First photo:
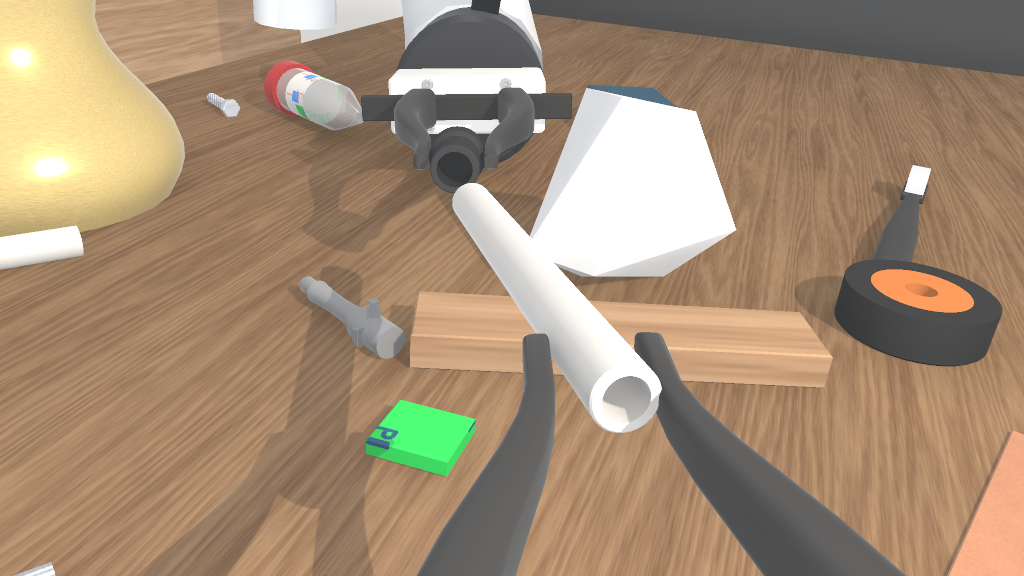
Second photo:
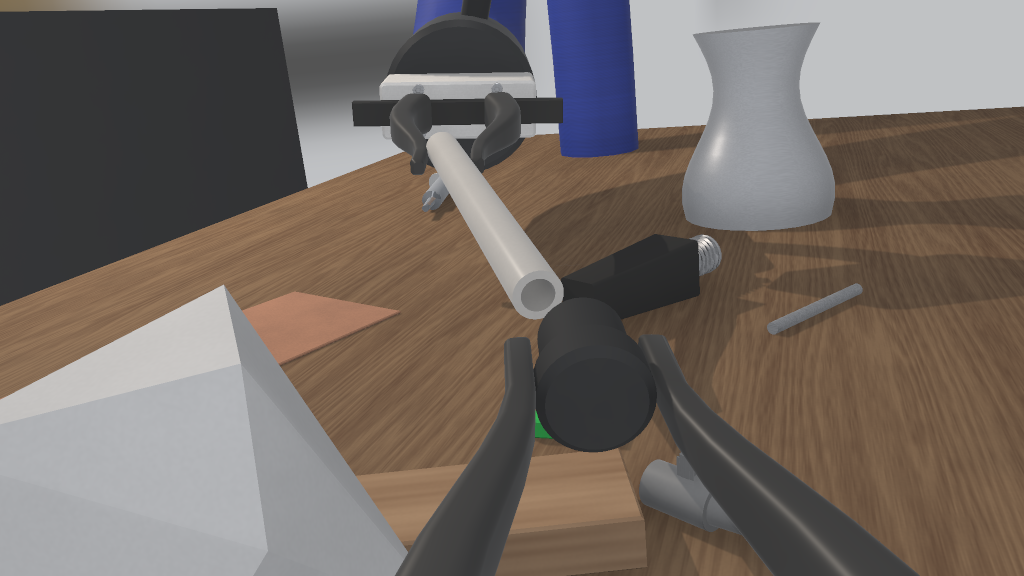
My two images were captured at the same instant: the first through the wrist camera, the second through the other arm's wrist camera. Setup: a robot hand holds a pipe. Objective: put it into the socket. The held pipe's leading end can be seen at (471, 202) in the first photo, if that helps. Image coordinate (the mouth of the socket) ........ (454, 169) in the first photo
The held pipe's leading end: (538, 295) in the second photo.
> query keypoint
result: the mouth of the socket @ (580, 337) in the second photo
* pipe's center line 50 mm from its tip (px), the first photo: (510, 251)
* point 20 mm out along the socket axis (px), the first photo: (451, 186)
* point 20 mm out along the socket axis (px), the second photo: (570, 294)
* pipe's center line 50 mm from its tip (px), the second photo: (488, 218)
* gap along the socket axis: 0.0270 m
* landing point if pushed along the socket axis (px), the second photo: (546, 352)
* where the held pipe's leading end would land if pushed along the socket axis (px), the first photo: (474, 178)
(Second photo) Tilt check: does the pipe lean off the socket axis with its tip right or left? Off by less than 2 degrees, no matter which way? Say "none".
right
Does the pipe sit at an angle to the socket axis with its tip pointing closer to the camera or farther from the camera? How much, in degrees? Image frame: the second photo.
farther, 5 degrees
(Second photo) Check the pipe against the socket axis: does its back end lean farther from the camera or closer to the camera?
closer
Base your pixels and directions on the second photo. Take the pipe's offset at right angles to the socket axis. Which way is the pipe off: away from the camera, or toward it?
away
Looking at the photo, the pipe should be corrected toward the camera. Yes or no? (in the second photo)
Yes
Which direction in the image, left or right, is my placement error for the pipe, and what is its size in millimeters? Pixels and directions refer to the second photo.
Left, 6.5 mm
